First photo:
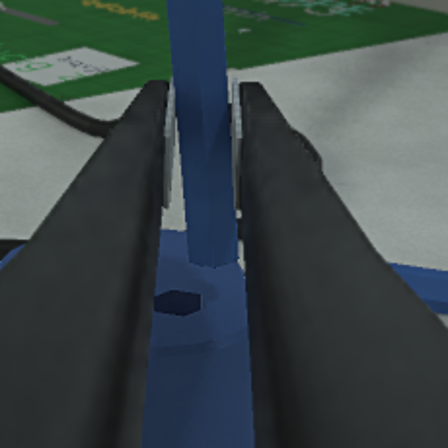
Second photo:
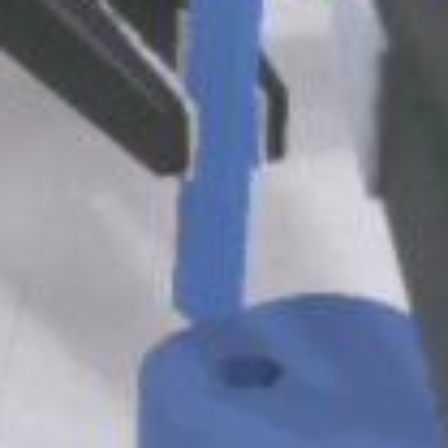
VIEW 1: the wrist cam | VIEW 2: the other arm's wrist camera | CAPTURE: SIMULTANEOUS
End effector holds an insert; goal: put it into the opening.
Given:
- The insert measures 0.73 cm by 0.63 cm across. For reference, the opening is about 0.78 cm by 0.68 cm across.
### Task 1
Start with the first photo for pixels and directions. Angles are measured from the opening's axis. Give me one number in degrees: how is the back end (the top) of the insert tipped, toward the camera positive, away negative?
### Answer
+7°

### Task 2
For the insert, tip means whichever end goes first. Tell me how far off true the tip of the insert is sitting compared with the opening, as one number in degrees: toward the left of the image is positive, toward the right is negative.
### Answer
-5°

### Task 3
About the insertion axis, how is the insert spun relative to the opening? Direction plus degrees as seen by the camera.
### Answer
CW 13°

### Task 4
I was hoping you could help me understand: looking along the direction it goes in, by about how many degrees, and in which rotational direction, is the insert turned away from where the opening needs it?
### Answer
13° clockwise

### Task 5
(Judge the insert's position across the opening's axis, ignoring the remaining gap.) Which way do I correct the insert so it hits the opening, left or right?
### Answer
left
